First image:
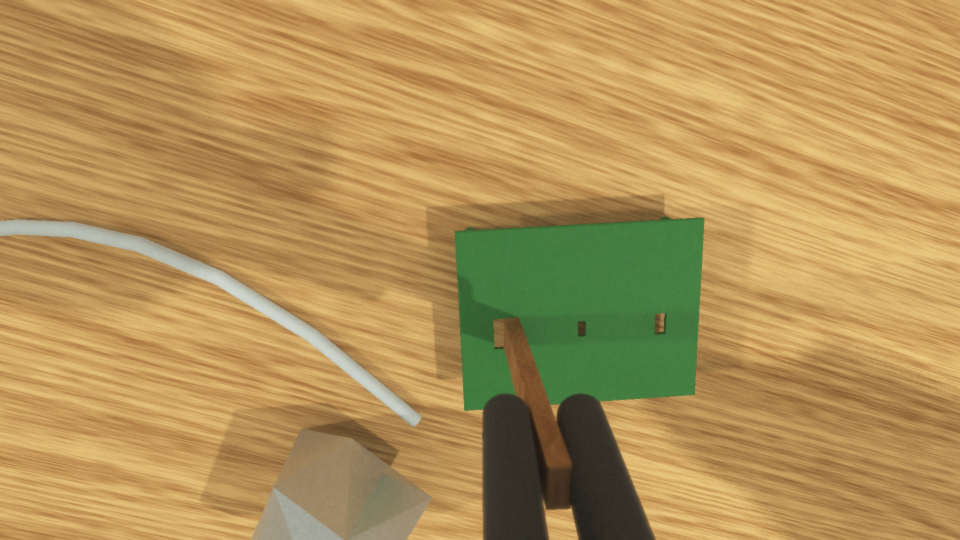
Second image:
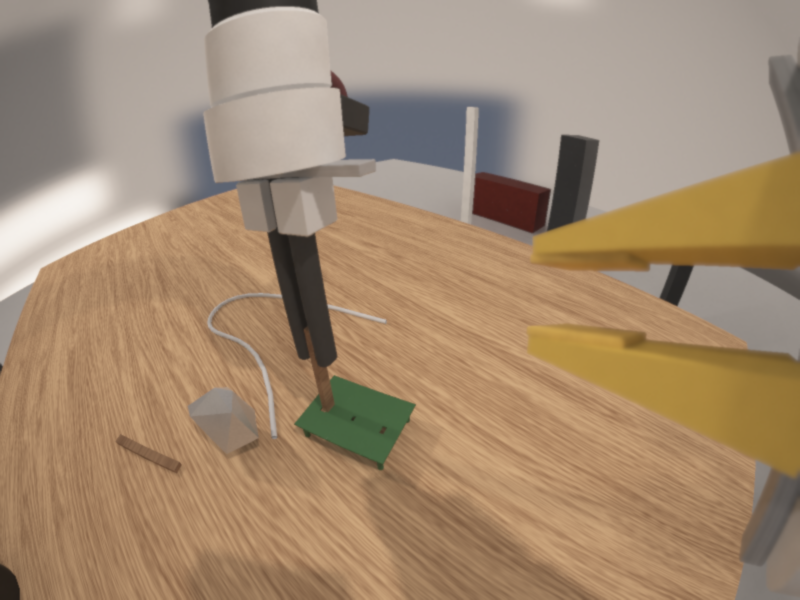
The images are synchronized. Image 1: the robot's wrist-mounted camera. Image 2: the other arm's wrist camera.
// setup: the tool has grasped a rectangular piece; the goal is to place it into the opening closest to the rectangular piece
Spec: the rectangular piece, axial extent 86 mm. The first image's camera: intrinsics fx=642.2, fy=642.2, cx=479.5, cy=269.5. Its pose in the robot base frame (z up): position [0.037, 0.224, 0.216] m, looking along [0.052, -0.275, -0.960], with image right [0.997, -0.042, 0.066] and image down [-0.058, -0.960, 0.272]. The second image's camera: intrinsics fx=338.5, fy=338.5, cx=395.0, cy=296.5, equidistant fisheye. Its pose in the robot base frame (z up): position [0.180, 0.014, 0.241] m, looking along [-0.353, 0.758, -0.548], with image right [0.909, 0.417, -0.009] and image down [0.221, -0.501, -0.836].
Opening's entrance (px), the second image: x=325, y=406
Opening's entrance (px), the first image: x=502, y=334
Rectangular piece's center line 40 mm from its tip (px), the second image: x=321, y=374
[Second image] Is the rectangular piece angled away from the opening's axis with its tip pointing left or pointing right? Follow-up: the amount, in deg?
0 deg
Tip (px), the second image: x=329, y=407
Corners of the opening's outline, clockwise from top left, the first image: x=493, y=319, x=509, y=318, x=510, y=348, x=494, y=349
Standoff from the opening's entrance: 0 mm
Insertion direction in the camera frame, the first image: [-0.07, -0.27, 0.96]
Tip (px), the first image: x=511, y=331
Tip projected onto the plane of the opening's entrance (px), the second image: x=329, y=407
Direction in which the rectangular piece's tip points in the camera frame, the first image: [-0.07, -0.27, 0.96]
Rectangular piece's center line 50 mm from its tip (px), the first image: x=533, y=404
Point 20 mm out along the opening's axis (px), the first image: x=508, y=358
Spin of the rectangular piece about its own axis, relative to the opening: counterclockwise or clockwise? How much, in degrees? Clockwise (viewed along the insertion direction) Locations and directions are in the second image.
Clockwise, 2 deg
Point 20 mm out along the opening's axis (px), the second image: x=321, y=391
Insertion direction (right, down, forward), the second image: [0.01, 0.84, 0.55]
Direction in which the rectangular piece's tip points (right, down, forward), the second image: [0.01, 0.84, 0.55]
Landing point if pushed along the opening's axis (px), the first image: x=511, y=331
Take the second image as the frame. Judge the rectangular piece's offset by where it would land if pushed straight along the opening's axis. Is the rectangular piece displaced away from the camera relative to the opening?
No
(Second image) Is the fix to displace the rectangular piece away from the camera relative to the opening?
Yes
